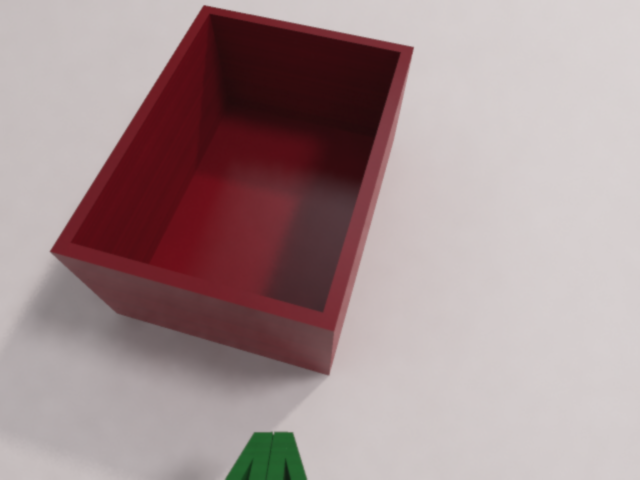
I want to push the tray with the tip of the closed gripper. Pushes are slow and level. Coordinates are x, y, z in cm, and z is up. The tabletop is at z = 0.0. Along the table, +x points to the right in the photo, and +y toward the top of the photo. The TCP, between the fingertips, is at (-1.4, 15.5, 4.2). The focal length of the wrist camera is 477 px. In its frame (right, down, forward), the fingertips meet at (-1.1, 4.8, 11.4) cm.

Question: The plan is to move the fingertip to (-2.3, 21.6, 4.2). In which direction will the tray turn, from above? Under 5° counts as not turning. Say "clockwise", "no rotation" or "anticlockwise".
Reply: no rotation
